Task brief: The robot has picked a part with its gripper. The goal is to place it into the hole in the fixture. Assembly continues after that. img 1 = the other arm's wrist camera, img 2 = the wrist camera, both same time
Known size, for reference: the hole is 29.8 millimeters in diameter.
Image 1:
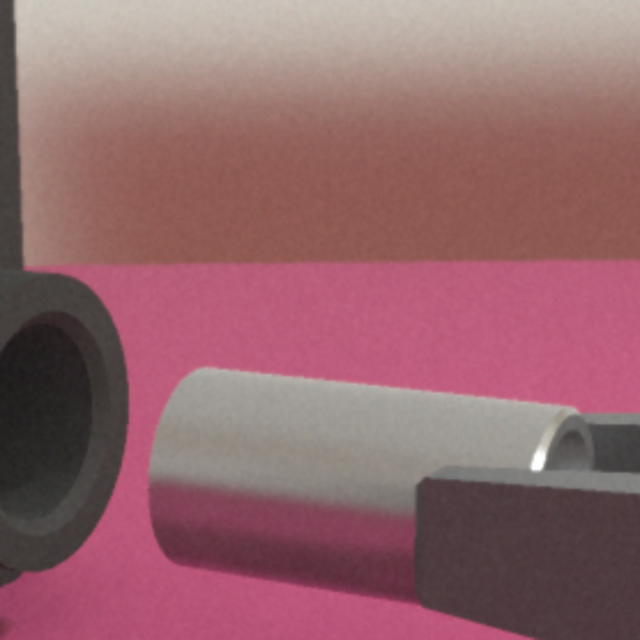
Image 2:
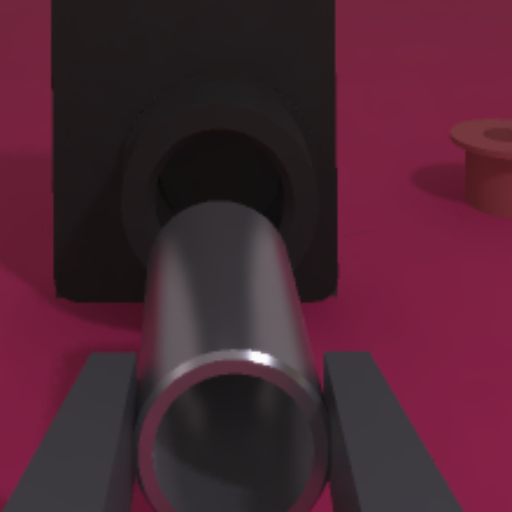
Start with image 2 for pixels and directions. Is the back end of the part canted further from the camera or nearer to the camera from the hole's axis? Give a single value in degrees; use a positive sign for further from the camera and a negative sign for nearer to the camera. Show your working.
Tip at (218, 272)
50 mm back along its center line: (232, 438)
If it were straight, that would be at (216, 430)
The difference has a component of 7.7 px further from the camera
At about 6.98 px/mm, that's 7.7 / 6.98 = 1.1 mm
Its back end leans asin(1.1 / 50) = 1° that way, so its tip points nearer to the camera
So: +1

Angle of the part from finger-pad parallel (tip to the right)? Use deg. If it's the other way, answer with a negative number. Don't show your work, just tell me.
-3

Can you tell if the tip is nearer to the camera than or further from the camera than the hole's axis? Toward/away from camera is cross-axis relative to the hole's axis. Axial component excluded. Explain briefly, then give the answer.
Image 2: tip at (218, 272), hole at (219, 203)
Image 1: tip at (197, 467), hole at (48, 423)
Let g be the gap along the axis, d the offset away from image 2's camera, and s the offset to the right in image 2
s ≈ -0.1 mm
In image 2 it looks 12.7 mm out along the axis: 0.36 g + 0.93 d = 12.7
In image 1 it looks 21.7 mm out along the axis: 0.83 g + 0.13 d + 0.55 s = 21.7
Solving: g = 25.6 mm, d = 3.7 mm
So: Further
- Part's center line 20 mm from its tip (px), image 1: (326, 484)
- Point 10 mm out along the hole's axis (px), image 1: (104, 430)
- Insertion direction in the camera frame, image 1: [-0.83, -0.10, 0.55]
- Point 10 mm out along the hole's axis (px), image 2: (219, 221)
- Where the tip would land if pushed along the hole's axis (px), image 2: (219, 220)
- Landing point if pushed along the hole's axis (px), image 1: (48, 448)
